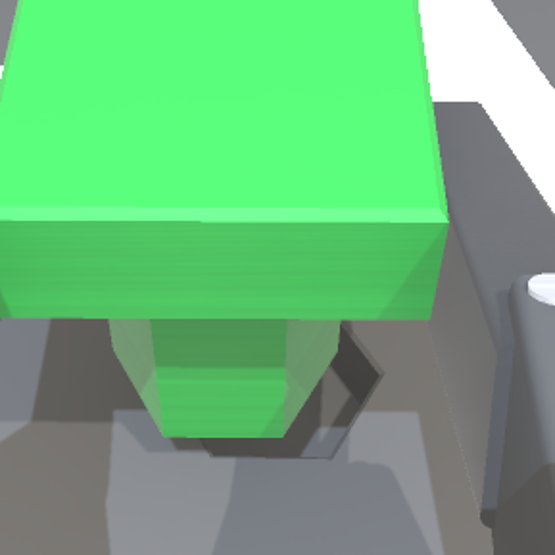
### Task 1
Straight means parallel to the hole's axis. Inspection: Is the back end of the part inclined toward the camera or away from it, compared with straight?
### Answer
The back end is inclined 3° toward the camera.

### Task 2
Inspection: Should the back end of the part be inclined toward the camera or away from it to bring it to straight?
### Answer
The back end should be inclined 3° away from the camera.

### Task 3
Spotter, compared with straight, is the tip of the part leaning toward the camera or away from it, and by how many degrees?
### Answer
Away from the camera, 3°

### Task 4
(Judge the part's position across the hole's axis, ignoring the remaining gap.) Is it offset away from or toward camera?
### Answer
Toward

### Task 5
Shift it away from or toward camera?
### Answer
Away

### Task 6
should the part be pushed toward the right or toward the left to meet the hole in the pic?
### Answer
toward the right

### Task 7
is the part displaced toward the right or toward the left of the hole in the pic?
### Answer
toward the left

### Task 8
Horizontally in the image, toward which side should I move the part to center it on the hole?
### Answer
The right.
